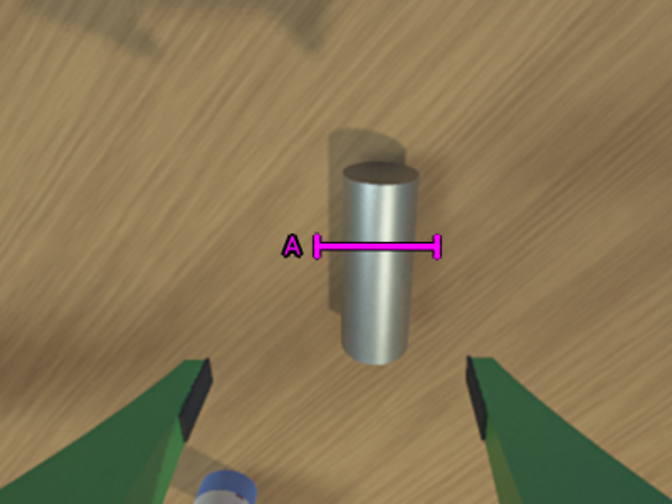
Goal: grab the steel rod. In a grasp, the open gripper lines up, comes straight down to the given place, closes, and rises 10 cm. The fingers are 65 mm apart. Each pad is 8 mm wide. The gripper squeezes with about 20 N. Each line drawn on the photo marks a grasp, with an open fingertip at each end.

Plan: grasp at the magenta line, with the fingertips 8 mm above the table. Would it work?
Yes.
